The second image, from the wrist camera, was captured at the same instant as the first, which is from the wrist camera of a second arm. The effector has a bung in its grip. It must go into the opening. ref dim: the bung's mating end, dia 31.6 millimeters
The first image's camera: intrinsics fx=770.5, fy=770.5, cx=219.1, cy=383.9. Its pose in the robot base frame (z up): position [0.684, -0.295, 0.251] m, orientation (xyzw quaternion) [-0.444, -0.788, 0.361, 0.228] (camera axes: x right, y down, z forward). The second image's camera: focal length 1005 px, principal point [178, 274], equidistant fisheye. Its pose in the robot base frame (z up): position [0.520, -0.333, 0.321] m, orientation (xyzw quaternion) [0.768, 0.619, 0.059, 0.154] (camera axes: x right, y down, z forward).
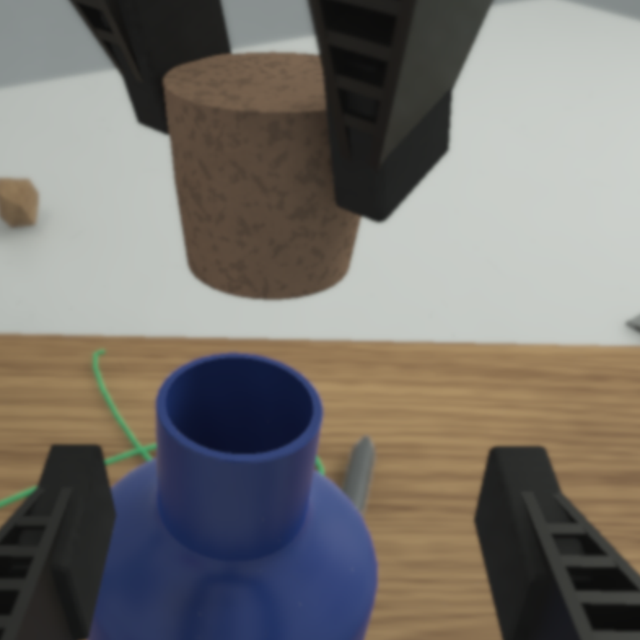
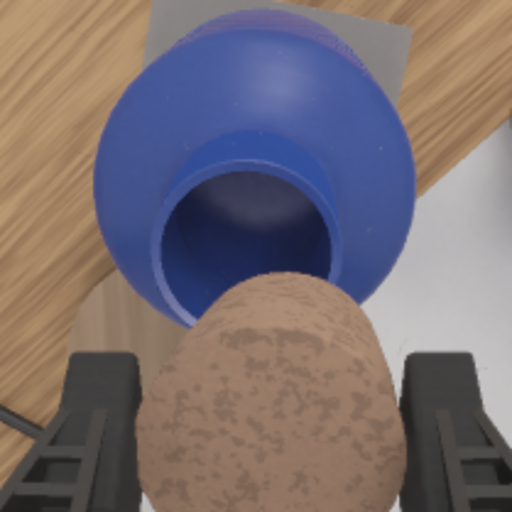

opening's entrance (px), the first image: [239, 402]
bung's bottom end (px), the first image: [268, 259]
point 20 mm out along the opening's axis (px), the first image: [244, 326]
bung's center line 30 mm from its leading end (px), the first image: [274, 79]
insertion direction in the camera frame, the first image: [-0.04, 0.77, 0.64]
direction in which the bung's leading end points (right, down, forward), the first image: [0.00, 0.81, 0.59]
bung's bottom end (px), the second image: [286, 363]
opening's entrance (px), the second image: [245, 255]
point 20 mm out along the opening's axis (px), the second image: [241, 290]
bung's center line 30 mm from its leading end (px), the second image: [268, 456]
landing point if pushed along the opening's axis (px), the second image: [286, 278]
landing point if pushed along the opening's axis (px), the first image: [253, 429]
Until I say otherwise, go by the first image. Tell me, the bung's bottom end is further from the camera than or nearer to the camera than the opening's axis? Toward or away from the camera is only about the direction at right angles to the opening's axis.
nearer
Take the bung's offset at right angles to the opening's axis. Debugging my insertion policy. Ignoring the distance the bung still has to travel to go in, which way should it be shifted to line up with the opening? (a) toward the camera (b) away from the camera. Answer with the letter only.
b
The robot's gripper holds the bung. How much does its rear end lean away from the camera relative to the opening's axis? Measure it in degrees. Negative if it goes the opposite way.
3
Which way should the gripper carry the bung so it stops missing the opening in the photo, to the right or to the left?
It should carry it to the left.
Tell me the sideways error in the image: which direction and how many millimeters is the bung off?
Right, 3.3 mm
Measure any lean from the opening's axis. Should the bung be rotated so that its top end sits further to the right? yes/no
yes
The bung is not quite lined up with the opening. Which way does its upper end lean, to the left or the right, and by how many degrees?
To the left, 3°
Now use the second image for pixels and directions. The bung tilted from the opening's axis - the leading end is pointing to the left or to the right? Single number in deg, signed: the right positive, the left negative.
4
